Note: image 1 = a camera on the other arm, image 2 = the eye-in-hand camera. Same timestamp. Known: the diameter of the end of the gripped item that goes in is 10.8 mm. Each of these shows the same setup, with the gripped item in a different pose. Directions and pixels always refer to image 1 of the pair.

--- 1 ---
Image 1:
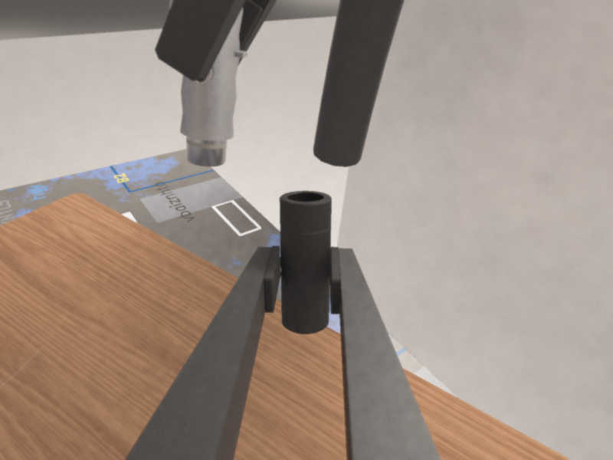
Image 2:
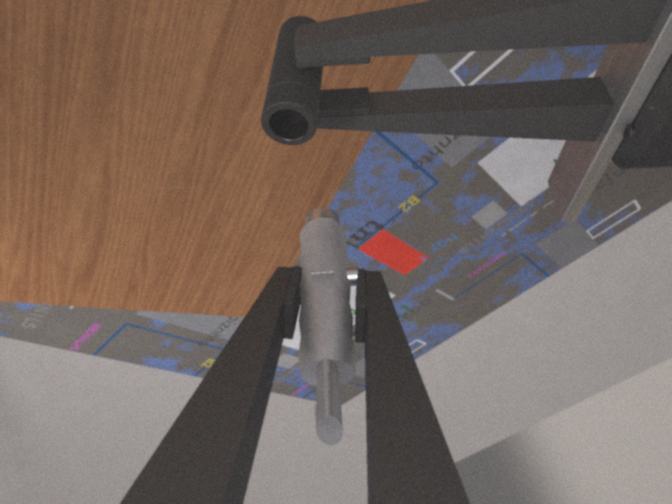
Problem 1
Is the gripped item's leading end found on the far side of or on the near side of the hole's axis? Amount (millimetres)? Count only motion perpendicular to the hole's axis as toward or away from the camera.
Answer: Near side, 4.1 mm
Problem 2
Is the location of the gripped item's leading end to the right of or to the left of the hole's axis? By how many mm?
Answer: Left, 28.2 mm
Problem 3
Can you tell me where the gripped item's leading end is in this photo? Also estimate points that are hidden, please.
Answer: [206, 160]
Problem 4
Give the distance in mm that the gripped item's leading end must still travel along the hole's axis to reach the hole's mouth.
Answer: 12.2 mm

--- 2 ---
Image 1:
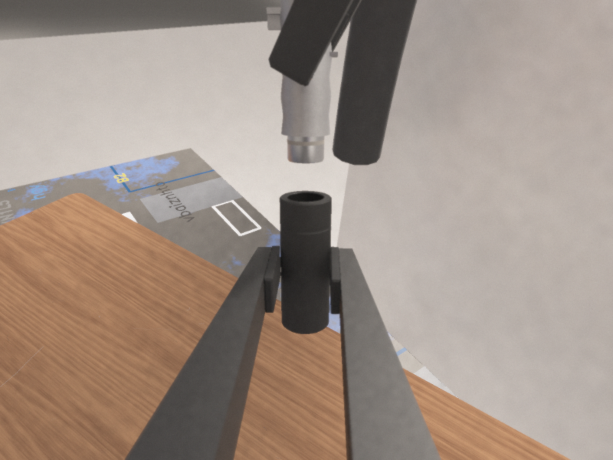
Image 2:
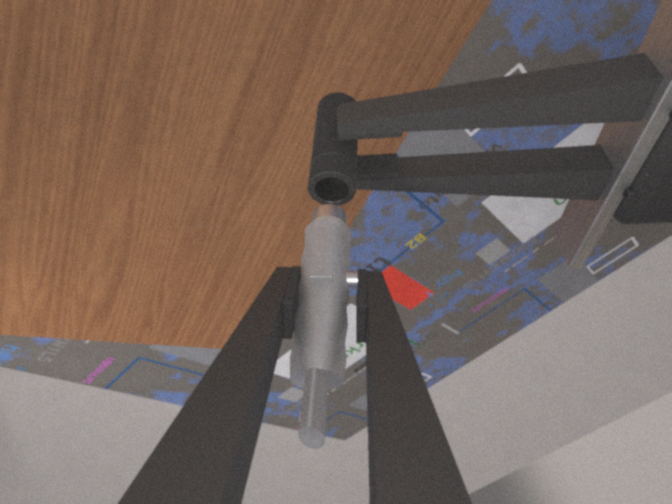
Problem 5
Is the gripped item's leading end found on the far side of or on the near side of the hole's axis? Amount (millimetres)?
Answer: 0.0 mm
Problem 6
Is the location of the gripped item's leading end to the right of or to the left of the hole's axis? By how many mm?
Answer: 0.0 mm
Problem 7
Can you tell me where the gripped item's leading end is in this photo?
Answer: [305, 160]
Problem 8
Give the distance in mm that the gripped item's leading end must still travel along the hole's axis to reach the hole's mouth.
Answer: 11.0 mm
